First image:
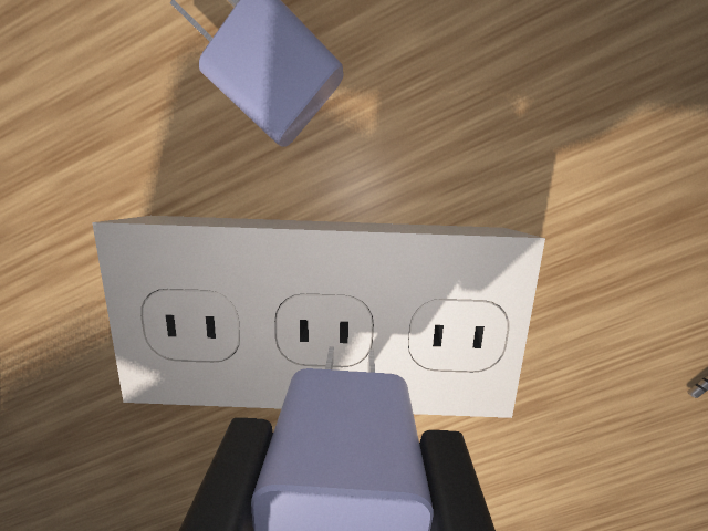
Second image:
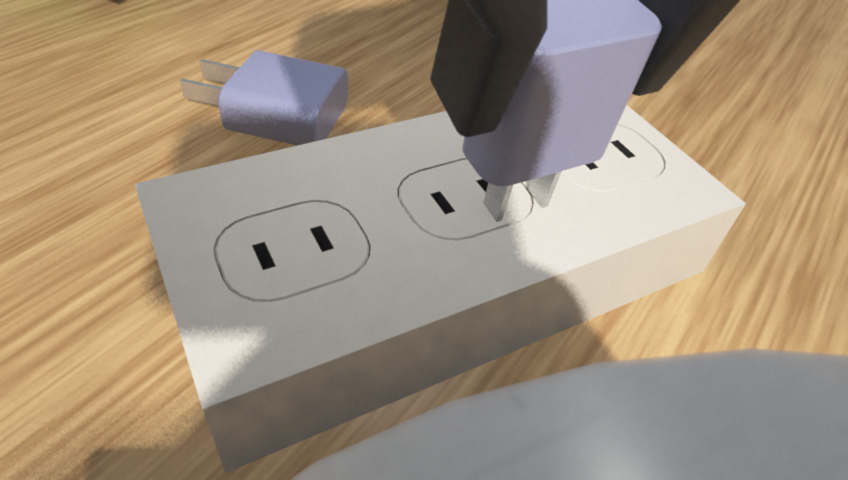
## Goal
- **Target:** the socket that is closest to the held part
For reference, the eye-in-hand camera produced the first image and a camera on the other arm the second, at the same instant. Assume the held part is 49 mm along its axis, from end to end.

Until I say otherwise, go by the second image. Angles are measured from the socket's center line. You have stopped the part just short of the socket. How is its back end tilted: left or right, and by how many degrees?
Right, 2°

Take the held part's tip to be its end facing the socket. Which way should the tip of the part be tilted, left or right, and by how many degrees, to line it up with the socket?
Right, 2 degrees

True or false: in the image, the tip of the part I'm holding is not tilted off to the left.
False

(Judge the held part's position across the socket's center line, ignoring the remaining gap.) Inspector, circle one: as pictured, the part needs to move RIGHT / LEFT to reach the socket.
Left

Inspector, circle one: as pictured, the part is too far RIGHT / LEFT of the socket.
Right

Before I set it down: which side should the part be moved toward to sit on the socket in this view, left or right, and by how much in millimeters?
Left, 11.8 millimeters

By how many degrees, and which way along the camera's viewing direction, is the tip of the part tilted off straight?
4° away from the camera
